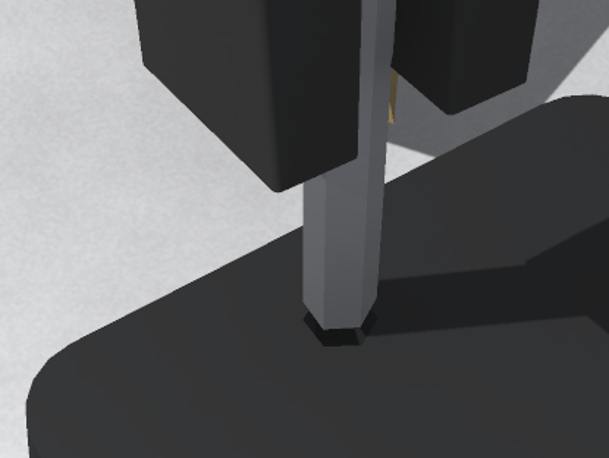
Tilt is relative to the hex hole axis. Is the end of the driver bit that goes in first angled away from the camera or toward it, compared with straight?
away
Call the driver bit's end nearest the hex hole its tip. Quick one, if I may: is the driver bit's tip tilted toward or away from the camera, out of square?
Away
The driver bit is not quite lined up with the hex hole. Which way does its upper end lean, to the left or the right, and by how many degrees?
To the left, 2.5°
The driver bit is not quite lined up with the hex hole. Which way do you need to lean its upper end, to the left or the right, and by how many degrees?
To the right, 2.5°
